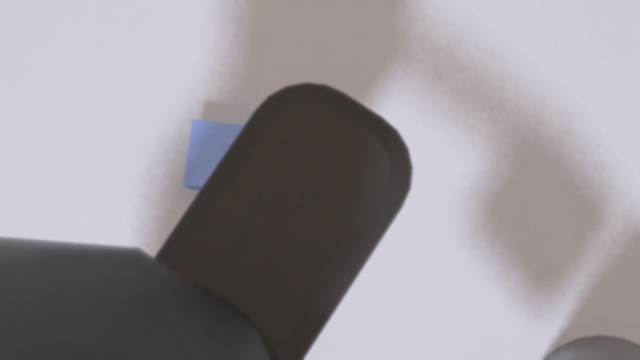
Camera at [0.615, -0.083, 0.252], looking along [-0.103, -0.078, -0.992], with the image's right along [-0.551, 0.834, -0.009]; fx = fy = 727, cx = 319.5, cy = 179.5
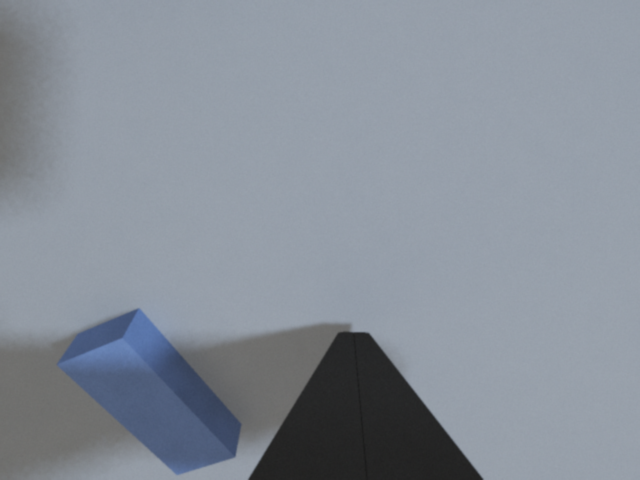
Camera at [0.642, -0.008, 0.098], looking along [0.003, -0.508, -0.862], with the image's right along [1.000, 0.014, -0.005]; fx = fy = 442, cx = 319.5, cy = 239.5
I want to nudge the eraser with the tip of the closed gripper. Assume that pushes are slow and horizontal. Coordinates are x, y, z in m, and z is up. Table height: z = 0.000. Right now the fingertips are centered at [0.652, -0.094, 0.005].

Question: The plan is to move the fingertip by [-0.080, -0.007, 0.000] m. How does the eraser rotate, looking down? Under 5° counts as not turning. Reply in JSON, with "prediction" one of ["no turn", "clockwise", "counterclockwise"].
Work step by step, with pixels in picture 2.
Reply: The push goes from [353, 336] to [72, 351].
In picture 2, it goes mostly left.
The center of mass is at [159, 397].
The push's line passes above the center of mass.
Pushing left, above the center of mass, turns it counterclockwise.
Answer: {"prediction": "counterclockwise"}

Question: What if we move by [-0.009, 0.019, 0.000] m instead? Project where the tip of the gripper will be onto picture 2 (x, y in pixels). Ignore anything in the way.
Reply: [323, 280]

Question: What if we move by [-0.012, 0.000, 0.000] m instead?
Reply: [308, 336]
